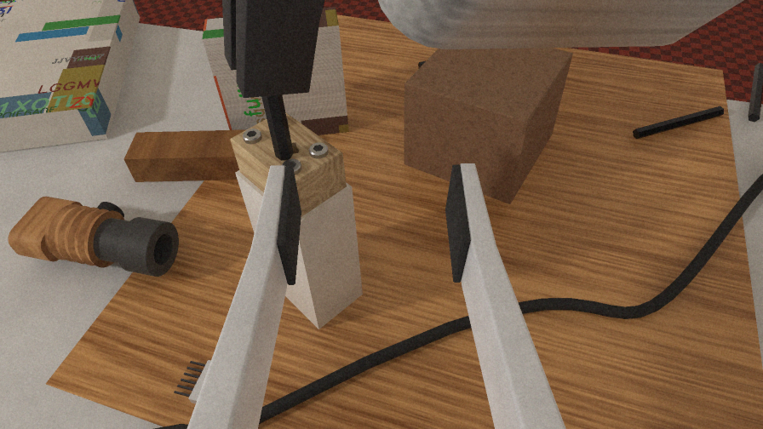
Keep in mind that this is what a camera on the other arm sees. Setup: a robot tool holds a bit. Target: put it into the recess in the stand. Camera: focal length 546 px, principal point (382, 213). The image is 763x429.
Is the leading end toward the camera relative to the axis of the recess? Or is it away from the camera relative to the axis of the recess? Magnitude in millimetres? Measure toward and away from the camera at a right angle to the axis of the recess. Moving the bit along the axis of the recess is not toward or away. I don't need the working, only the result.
toward, 2.9 mm
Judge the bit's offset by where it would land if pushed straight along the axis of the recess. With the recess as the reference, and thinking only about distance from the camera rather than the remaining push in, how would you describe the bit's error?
Closer to the camera than the target
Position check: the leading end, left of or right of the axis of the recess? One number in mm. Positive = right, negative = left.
-2.8
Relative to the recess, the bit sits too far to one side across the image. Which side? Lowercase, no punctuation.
left
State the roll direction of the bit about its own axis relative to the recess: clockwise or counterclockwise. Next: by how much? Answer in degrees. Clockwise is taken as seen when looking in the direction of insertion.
counterclockwise, 2 degrees
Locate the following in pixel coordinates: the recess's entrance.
(292, 148)
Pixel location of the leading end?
(284, 155)
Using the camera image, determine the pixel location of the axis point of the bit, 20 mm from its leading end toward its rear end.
(273, 104)
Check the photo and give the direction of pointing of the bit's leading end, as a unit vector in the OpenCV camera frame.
[0.03, 0.67, 0.74]
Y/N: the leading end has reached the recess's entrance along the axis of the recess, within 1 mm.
yes
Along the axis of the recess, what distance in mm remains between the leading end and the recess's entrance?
0.1 mm
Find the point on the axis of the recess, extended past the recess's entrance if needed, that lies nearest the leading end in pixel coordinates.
(291, 148)
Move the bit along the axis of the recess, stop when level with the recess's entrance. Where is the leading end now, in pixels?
(284, 155)
